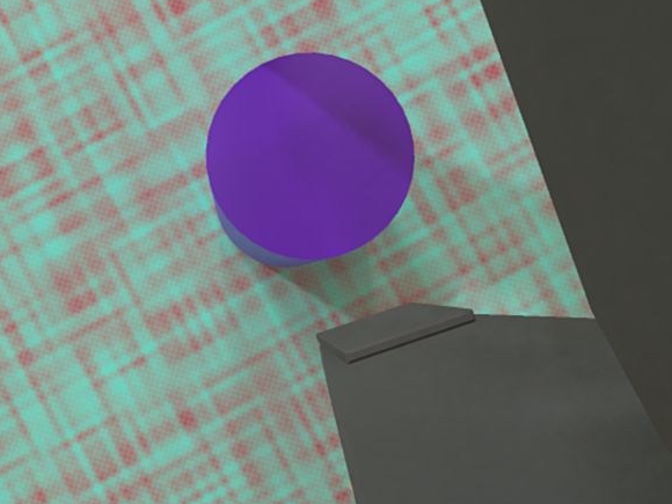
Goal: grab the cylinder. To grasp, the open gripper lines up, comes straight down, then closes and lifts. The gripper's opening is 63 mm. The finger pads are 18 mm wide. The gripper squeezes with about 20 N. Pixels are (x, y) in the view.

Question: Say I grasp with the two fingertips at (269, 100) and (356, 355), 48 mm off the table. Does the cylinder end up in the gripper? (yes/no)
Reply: no
